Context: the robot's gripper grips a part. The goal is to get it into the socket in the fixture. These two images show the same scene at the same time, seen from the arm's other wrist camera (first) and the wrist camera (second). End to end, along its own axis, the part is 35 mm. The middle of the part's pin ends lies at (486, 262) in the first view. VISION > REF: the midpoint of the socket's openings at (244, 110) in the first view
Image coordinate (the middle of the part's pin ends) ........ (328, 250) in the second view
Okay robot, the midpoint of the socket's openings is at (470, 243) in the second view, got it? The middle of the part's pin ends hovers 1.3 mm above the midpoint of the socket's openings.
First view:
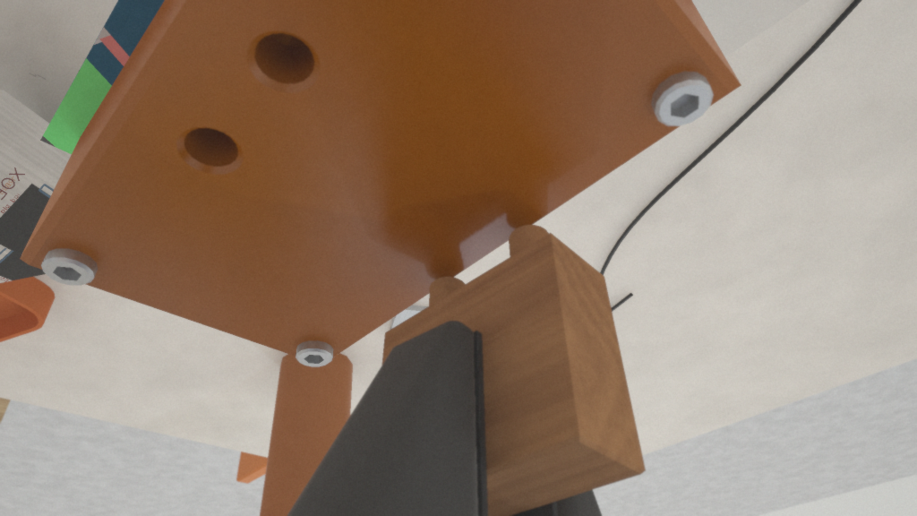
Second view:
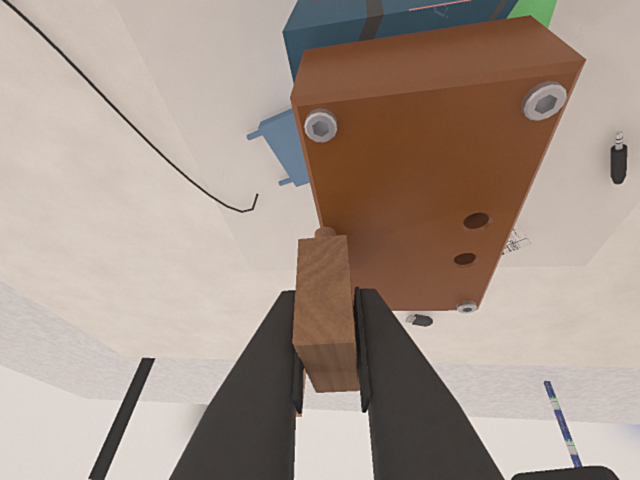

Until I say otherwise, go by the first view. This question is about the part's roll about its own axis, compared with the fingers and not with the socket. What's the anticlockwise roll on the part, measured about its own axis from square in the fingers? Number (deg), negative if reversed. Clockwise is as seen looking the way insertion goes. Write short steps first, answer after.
Across its tip, its midline runs from (435, 293) to (544, 226)
Square in the fingers, that would run from (431, 290) to (548, 230)
So it's rolled about 5° anticlockwise
=> +5
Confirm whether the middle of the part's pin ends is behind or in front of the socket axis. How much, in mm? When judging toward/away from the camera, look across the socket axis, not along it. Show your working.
The first view: tip at (486, 262), socket at (244, 110)
The second view: tip at (328, 250), socket at (470, 243)
Let g be the gap along the axis, d the offset away from the first view's camera, and s the offset to the right in the first view
s ≈ 31.1 mm
In the first view it looks 11.1 mm out along the axis: 0.65 g + 0.72 d - 0.25 s = 11.1
In the second view it looks -7.7 mm out along the axis: 0.79 g - 0.58 d + 0.19 s = -7.7
Solving: g = 1.2 mm, d = 25.1 mm
=> Behind, 25.1 mm
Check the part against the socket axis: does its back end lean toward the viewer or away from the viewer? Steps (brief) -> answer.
If it were straight, the part would be seen about 53° from end-on
It's seen about 49° from end-on
Its back end leans 53 - 49 = 4° toward the viewer, so its tip points away from the viewer
=> Toward
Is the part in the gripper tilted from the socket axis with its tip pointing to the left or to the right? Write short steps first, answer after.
Tip at (486, 262)
30 mm back along its center line: (495, 456)
If it were straight, that would be at (509, 461)
The difference has a component of 17.0 px to the left
At about 8.36 px/mm, that's 17.0 / 8.36 = 2.0 mm
Its back end leans asin(2.0 / 30) = 4° that way, so its tip points to the right
=> Right
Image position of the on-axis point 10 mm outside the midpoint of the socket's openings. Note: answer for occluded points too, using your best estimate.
(229, 172)
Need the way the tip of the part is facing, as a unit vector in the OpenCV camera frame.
[-0.01, -0.75, 0.67]
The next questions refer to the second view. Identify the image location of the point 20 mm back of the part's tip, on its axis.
(330, 312)
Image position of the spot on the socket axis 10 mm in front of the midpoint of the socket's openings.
(479, 272)
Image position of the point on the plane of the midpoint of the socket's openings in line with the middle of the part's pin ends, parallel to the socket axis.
(328, 247)
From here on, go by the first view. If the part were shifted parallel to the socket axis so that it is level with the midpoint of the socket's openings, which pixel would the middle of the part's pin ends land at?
(485, 255)
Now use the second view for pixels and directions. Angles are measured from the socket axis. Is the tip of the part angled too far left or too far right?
Too far left
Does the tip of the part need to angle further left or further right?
Further right
